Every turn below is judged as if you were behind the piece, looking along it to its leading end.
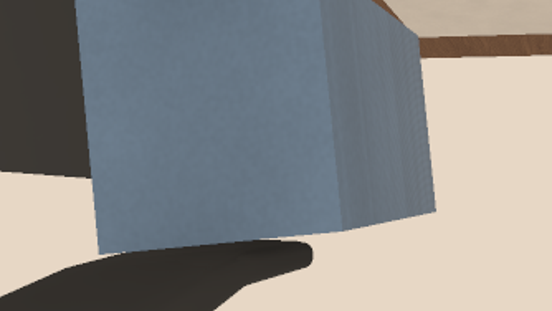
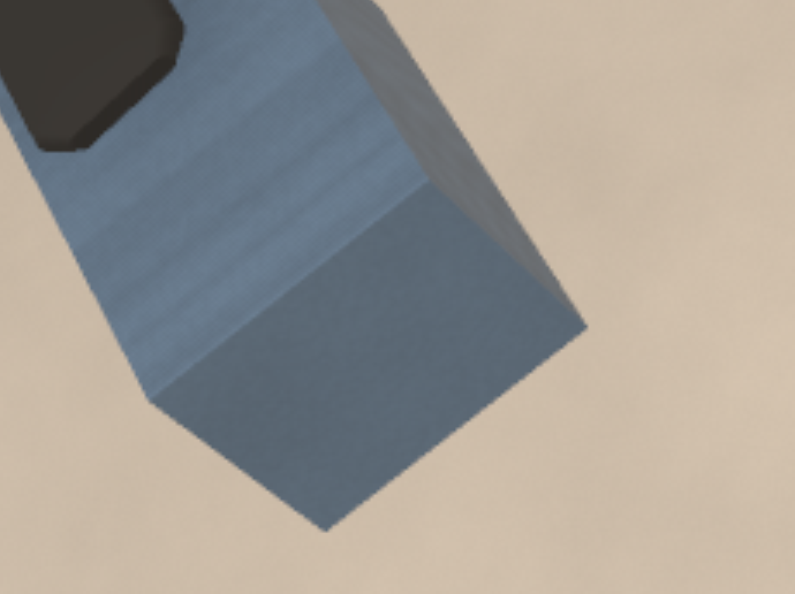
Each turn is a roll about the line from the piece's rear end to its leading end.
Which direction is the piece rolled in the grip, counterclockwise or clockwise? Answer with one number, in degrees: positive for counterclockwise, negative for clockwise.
+6
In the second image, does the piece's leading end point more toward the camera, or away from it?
Toward
